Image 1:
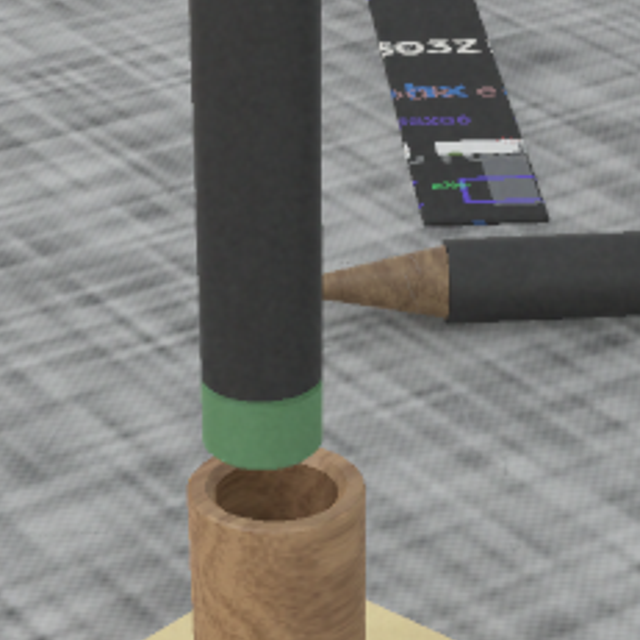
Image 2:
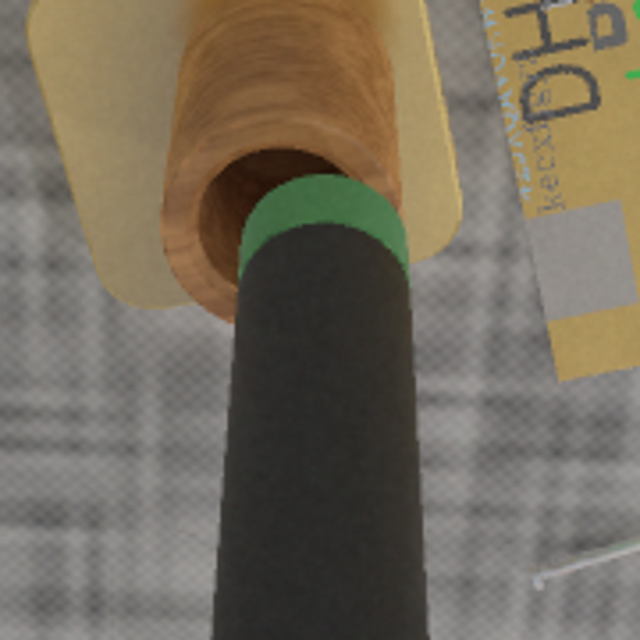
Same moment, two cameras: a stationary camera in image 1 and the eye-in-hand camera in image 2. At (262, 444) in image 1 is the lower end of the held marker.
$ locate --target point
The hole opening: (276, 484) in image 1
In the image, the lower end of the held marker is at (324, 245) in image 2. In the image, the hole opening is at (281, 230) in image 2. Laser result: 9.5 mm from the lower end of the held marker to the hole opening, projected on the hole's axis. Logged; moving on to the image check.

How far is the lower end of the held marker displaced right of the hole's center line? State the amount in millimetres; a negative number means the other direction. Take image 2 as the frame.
4.4

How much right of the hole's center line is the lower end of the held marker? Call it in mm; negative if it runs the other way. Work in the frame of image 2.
4.4

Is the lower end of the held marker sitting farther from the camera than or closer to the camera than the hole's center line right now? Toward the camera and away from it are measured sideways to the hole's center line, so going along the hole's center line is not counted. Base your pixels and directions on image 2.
Closer

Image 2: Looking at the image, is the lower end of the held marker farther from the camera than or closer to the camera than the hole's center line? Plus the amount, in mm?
Closer, 3.3 mm

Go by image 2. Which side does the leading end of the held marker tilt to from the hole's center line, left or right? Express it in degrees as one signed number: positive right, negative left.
0.4
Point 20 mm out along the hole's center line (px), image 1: (273, 359)
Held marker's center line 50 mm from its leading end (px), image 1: (256, 102)
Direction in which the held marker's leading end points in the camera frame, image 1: [-0.01, 0.84, 0.55]
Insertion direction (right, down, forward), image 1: [0.00, 0.83, 0.55]
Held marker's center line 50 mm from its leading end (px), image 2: (321, 536)
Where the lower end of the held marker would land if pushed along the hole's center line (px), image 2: (324, 202)
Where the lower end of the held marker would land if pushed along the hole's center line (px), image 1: (264, 503)

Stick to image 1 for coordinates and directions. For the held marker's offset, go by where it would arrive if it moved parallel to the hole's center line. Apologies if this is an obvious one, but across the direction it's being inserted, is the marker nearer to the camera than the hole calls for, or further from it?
nearer

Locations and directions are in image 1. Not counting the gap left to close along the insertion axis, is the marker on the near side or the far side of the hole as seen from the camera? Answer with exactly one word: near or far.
near
